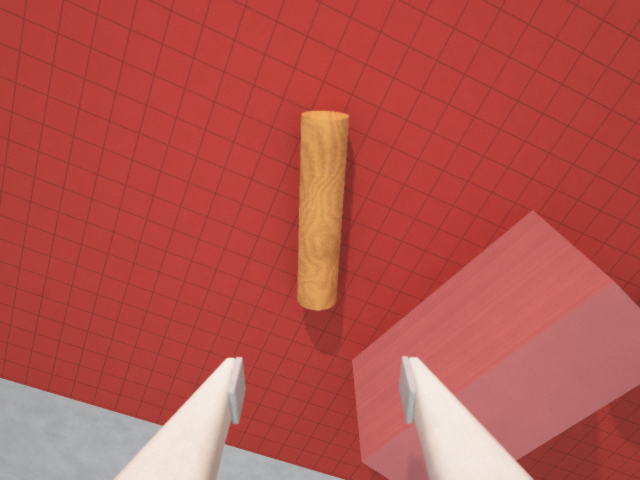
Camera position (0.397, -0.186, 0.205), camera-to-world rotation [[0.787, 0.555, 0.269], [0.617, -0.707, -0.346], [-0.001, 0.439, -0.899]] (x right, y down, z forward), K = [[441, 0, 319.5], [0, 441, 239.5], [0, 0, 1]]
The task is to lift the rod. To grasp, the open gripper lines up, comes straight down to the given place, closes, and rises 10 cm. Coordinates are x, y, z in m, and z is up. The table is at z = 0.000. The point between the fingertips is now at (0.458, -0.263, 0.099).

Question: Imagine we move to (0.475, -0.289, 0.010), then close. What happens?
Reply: It's held firmly, and lifts cleanly.

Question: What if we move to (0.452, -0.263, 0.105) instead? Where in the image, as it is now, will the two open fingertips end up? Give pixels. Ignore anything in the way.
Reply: (226, 377) and (389, 377)
